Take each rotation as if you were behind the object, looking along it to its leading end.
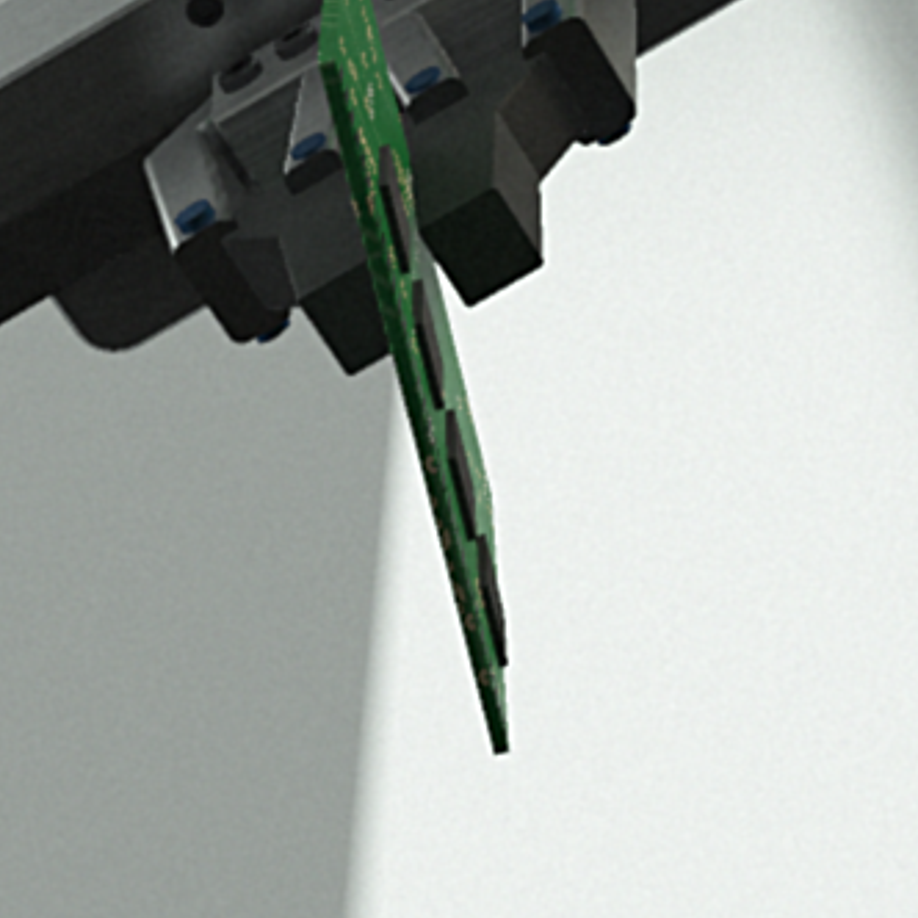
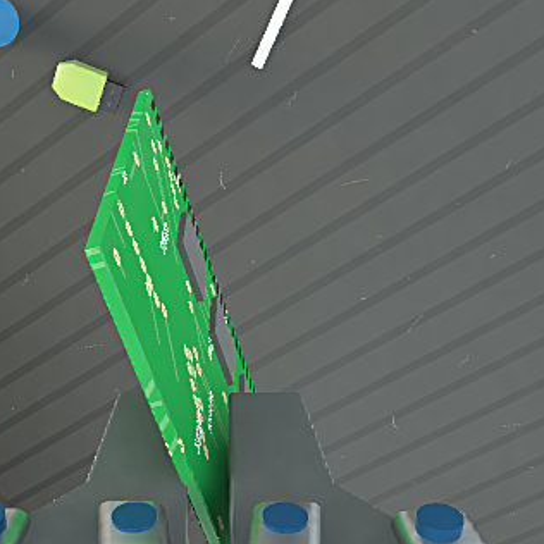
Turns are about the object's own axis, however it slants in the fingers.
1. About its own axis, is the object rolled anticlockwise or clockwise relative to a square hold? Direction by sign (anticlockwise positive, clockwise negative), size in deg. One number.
18
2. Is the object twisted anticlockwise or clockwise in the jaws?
anticlockwise
